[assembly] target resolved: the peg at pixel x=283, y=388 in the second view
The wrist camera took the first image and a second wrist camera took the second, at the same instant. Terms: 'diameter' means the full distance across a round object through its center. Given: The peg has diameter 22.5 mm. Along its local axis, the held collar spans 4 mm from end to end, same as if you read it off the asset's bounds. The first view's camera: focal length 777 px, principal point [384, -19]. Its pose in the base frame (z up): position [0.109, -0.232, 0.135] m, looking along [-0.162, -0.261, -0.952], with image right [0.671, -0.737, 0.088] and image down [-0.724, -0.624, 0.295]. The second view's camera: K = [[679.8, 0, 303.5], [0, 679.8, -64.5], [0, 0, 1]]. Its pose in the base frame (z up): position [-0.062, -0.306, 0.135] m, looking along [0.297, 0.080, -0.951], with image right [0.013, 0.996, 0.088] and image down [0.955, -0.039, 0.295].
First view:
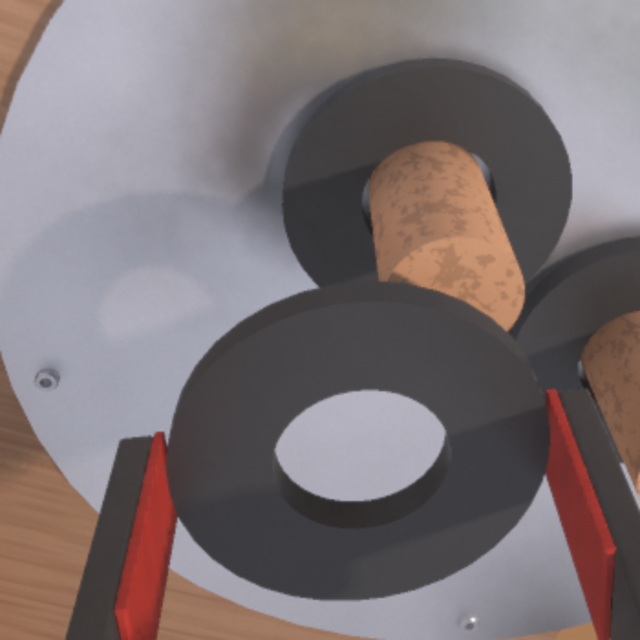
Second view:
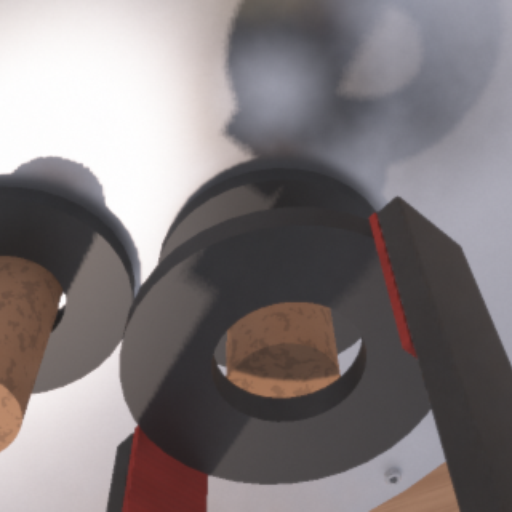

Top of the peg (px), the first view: [454, 298]
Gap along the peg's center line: 9 mm
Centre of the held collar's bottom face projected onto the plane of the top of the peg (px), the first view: [357, 386]
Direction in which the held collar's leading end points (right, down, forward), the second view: [-0.09, -0.29, 0.95]
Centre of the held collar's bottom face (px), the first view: [360, 435]
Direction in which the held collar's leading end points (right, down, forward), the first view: [-0.09, -0.29, 0.95]
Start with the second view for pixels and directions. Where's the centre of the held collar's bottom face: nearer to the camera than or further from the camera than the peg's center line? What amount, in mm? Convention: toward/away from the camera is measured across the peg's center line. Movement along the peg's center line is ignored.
Nearer, 22 mm
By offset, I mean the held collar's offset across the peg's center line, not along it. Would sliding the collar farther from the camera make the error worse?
No
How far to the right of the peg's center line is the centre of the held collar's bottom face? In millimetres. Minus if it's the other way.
+1
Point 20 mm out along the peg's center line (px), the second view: [291, 500]
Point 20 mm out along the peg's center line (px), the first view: [480, 402]
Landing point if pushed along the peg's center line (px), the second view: [284, 297]
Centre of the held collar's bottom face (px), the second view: [288, 340]
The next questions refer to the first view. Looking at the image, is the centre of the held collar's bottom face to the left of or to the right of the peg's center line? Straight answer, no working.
Left
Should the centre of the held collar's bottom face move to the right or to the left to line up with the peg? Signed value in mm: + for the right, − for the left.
+17
